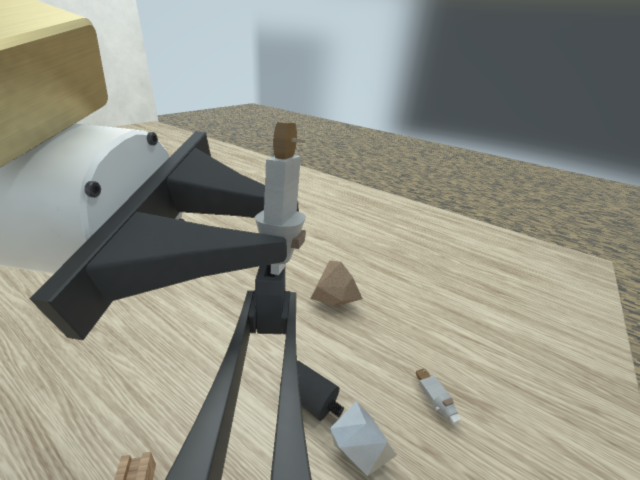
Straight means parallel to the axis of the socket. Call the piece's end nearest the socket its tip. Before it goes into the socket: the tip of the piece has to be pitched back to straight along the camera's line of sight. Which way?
Away from the lens
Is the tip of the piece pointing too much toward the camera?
Yes
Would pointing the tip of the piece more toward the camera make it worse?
Yes
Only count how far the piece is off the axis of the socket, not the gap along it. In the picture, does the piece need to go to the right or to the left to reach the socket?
It needs to go to the left.
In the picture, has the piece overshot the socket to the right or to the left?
It has overshot to the right.
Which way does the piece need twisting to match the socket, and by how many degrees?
Counterclockwise, 14°
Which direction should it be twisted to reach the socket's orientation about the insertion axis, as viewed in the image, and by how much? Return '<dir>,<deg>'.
counterclockwise,14
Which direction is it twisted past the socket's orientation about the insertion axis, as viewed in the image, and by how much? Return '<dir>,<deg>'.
clockwise,14
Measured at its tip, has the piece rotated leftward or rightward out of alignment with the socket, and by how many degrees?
Leftward, 3°
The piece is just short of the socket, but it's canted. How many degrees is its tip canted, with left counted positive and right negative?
+3°
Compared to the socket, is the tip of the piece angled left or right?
Left.
